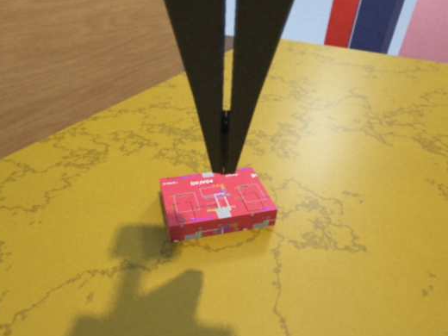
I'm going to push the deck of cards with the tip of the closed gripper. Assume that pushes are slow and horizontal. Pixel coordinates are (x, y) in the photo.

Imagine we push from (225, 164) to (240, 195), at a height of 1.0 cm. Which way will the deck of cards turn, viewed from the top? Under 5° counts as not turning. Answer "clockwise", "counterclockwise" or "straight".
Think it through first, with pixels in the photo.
In the photo, it goes mostly down.
The center of mass is at (215, 201).
The push's line passes right of the center of mass.
Pushing down, right of the center of mass, turns it clockwise.
Answer: clockwise
